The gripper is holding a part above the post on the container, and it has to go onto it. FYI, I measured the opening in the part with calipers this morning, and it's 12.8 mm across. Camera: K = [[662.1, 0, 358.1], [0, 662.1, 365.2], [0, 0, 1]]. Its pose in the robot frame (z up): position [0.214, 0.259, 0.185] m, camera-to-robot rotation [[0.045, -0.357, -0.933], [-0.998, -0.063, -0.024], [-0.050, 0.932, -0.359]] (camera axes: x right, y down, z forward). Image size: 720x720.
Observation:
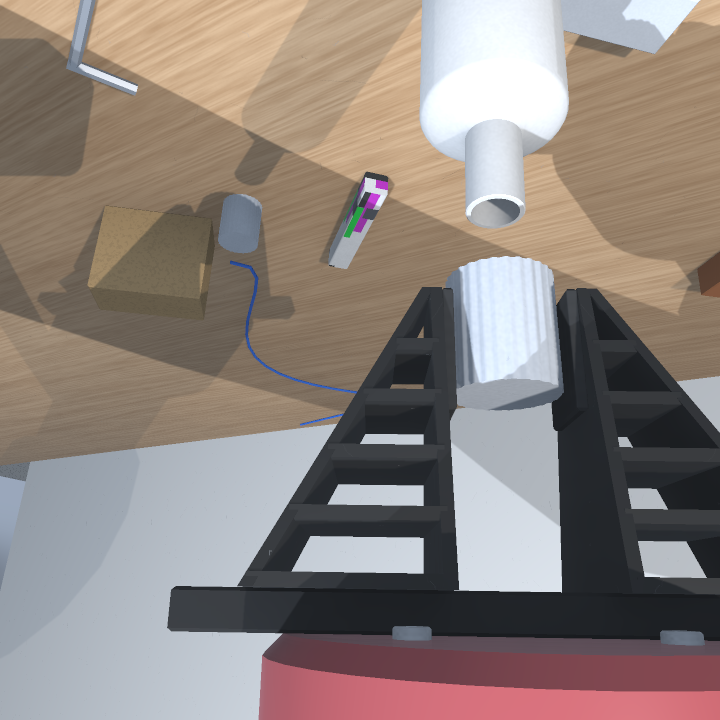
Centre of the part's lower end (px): [498, 281]
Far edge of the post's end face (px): [495, 229]
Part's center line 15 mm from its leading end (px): [503, 361]
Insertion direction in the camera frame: [0.05, -0.93, 0.36]
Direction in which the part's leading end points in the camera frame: [0.02, -0.94, 0.33]
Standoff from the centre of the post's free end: 15.1 mm
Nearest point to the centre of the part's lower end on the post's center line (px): [497, 284]
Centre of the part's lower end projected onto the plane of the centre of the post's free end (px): [496, 209]

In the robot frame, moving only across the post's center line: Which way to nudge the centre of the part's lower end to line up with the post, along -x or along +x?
-x

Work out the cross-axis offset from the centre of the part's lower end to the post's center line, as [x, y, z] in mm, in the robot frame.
[-1.0, 0.0, 0.0]

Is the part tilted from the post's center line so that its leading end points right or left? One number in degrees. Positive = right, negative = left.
-2

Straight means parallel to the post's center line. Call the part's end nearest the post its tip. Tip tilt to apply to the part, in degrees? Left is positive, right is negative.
-2°

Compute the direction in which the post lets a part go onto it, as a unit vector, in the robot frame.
[0.00, 0.00, -1.00]

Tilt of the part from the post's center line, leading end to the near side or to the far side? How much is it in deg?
Near side, 2 deg

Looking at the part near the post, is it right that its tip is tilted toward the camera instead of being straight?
Yes

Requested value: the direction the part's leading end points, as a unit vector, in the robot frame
[0.03, 0.04, -1.00]
